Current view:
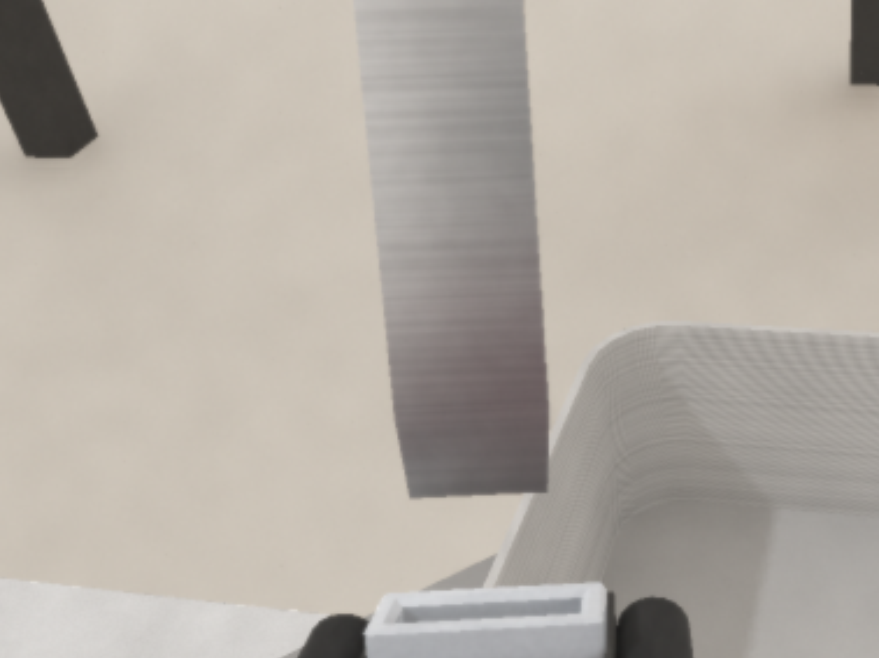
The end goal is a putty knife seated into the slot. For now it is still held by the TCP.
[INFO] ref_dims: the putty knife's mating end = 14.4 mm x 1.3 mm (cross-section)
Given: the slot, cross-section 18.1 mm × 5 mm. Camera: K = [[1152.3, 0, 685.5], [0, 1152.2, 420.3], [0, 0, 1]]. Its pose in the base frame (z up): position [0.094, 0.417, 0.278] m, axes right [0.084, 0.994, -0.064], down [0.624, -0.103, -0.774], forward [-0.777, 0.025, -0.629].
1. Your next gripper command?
It's lined up and straight, so slide it straight in.
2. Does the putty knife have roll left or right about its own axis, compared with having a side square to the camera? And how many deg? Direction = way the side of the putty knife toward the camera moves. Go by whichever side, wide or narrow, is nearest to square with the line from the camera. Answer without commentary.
left, 8°
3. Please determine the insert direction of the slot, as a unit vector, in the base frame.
[0.42, -0.06, -0.91]
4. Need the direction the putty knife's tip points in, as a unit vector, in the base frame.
[0.41, -0.06, -0.91]
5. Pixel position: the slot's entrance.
(489, 605)
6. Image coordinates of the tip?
(479, 494)
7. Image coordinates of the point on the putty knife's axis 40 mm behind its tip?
(444, 58)
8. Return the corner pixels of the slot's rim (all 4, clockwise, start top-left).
(401, 599), (581, 590), (579, 610), (391, 620)
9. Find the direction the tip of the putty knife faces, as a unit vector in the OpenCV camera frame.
[0.03, 0.97, 0.25]
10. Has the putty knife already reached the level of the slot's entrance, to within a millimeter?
no
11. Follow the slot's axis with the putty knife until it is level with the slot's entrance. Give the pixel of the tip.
(488, 608)
